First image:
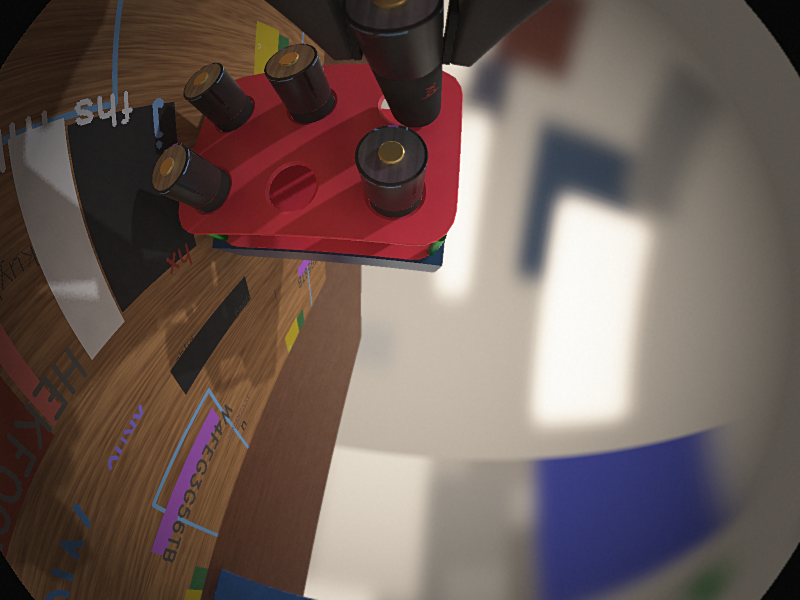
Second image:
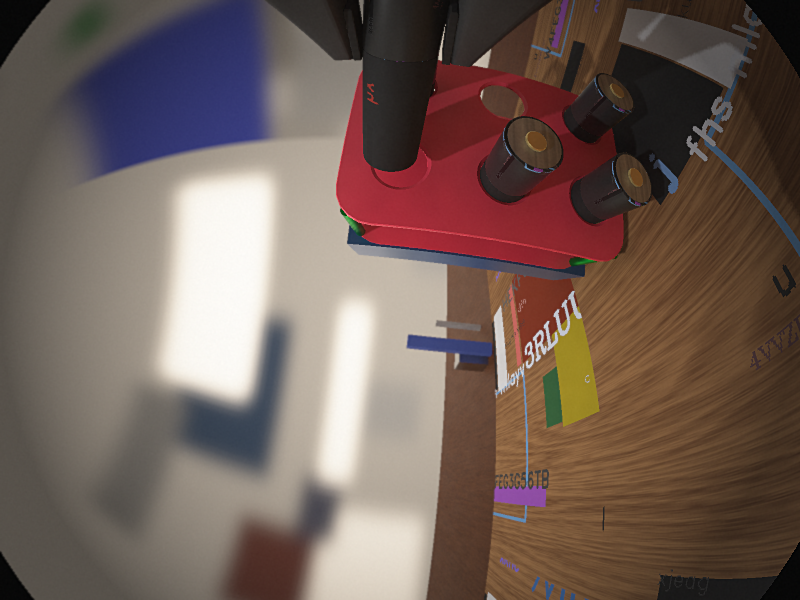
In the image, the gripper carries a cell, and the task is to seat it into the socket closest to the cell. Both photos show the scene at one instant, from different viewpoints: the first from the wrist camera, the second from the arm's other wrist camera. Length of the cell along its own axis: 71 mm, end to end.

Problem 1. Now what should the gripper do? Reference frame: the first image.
Swing the cell's tail end 5° to the right and 17° away from the viewer, pivoting on its leading end. Shift the cell 4.1 mm to the left and 2.6 mm away from the viewer. Then guide it straight in.

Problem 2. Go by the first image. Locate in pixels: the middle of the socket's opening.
(405, 105)

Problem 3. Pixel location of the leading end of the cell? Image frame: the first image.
(415, 105)

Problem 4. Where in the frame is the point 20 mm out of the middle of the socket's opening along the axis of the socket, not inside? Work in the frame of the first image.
(406, 75)

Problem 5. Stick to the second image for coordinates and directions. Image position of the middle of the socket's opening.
(400, 162)

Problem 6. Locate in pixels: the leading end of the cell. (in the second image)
(390, 153)

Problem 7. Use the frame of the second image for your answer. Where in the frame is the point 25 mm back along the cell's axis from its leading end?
(395, 102)

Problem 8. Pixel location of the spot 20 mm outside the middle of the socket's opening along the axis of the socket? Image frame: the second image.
(400, 136)

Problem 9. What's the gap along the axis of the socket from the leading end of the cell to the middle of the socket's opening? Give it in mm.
3.0 mm

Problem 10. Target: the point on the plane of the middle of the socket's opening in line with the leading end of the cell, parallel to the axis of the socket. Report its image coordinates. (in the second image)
(390, 156)

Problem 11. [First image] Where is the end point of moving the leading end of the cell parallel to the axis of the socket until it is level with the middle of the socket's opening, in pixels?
(415, 109)

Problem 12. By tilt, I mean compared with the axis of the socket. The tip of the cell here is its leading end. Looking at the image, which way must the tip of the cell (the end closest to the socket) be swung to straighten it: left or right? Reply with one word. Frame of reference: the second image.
right

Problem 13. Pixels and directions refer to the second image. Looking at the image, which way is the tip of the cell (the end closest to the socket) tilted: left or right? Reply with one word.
left
